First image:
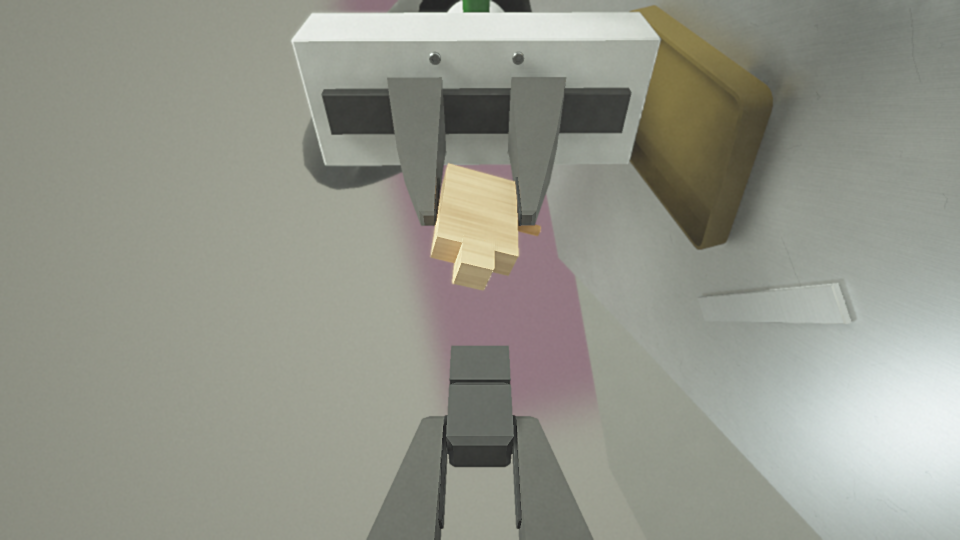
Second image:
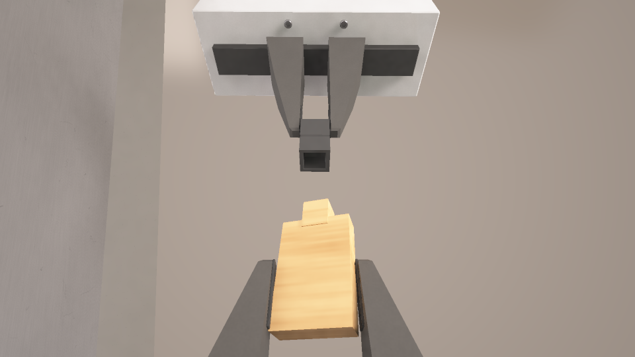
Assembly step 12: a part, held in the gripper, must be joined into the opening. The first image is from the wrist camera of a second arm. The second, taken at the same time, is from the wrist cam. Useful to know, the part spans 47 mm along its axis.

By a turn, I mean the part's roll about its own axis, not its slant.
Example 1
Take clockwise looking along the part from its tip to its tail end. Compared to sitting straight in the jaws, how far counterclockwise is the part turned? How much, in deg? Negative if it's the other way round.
-16.7

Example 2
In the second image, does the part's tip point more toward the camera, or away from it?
away

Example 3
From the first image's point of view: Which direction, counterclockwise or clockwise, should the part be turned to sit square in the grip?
counterclockwise
